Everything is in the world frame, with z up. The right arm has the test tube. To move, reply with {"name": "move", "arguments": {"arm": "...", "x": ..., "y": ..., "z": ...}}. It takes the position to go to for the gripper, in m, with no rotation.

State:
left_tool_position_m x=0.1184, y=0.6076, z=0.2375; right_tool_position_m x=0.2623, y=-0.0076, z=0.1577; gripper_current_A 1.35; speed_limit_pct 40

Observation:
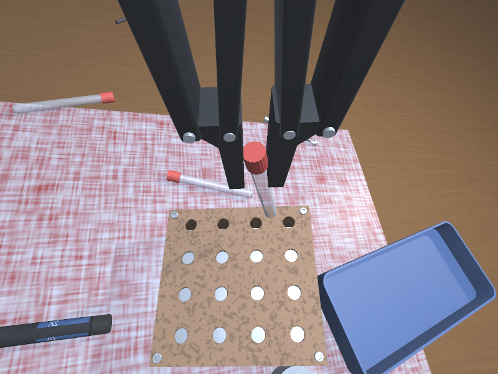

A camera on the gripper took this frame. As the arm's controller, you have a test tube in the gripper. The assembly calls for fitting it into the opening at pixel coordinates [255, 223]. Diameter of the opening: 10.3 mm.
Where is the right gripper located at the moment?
x=0.2623, y=-0.0076, z=0.1577

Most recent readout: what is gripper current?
1.35 A

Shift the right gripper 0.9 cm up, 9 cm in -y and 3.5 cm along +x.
{"name": "move", "arguments": {"arm": "right", "x": 0.2973, "y": -0.0976, "z": 0.1667}}
